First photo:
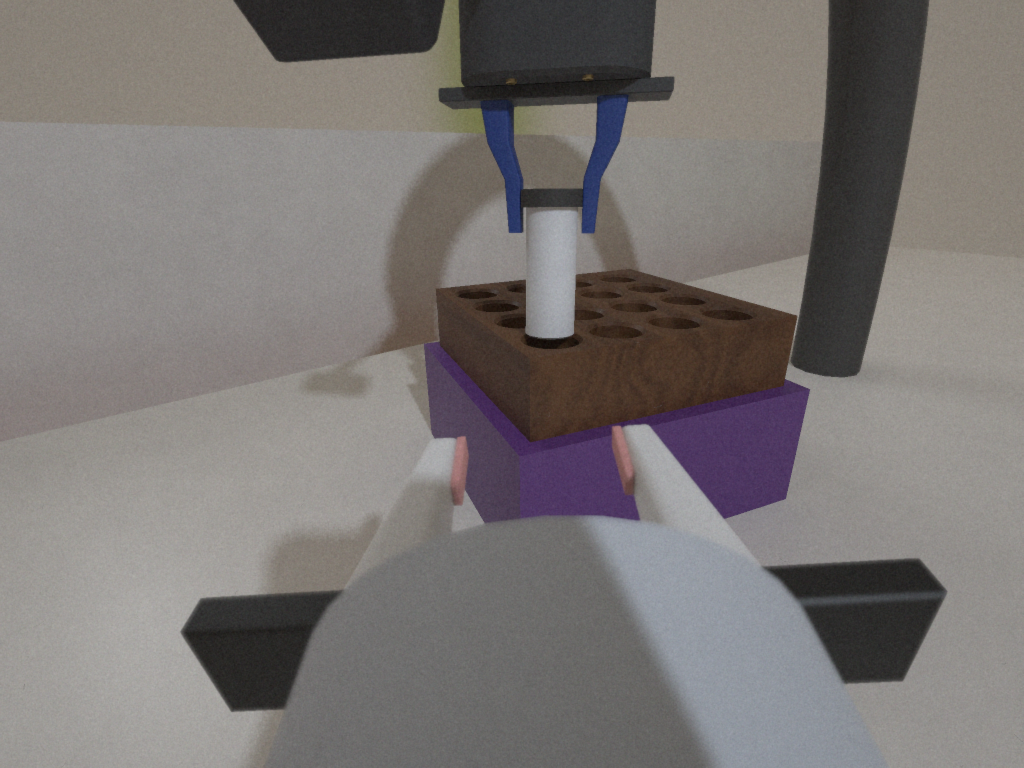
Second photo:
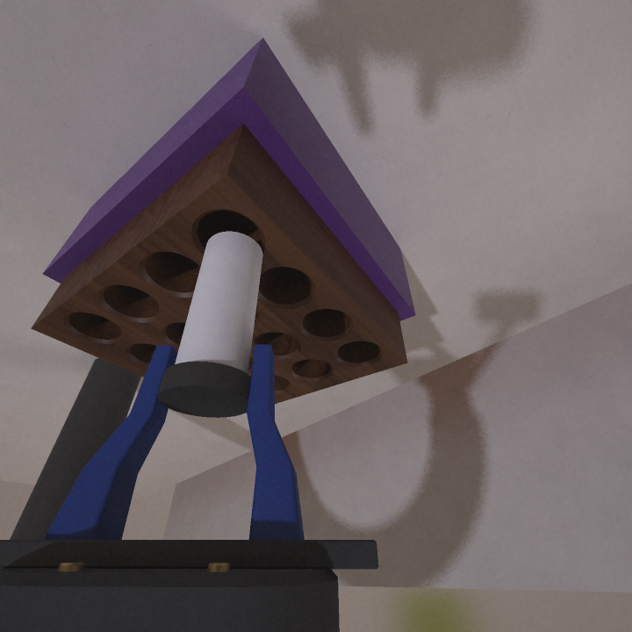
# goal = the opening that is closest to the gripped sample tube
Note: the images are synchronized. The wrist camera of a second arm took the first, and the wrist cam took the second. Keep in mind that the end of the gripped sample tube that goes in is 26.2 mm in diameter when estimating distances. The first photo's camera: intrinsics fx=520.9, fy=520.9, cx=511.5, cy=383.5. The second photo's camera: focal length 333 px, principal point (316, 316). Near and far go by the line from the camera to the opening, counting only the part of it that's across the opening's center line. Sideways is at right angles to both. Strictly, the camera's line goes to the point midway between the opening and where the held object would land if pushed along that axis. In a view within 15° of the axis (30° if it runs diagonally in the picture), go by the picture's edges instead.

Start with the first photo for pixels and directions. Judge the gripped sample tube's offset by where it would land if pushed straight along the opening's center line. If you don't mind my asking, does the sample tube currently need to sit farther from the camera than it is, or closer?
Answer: closer

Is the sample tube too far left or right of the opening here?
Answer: left

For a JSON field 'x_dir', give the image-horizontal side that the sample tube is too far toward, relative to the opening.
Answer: left

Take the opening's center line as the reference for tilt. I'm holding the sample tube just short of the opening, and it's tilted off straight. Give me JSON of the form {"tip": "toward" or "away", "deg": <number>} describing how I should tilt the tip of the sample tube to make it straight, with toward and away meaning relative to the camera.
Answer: {"tip": "away", "deg": 3.9}

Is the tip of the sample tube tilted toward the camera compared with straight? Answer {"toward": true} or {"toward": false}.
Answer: {"toward": true}

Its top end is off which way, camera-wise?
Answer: Away from the camera.
